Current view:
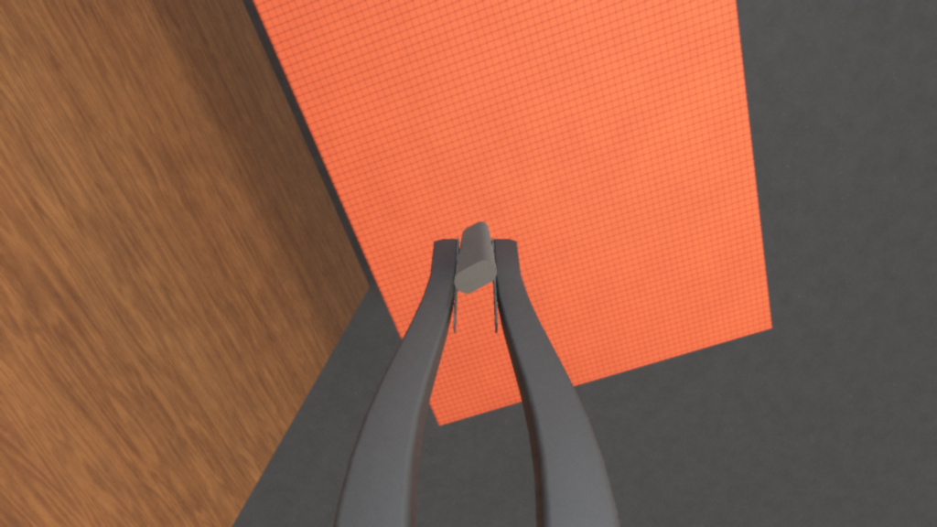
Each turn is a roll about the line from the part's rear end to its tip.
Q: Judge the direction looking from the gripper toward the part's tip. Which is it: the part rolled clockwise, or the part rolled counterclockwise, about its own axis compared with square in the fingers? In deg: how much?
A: 29° counterclockwise
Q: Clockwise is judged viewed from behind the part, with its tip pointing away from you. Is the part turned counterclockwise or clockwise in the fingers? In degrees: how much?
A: 29° counterclockwise
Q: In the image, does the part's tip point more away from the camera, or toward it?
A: away
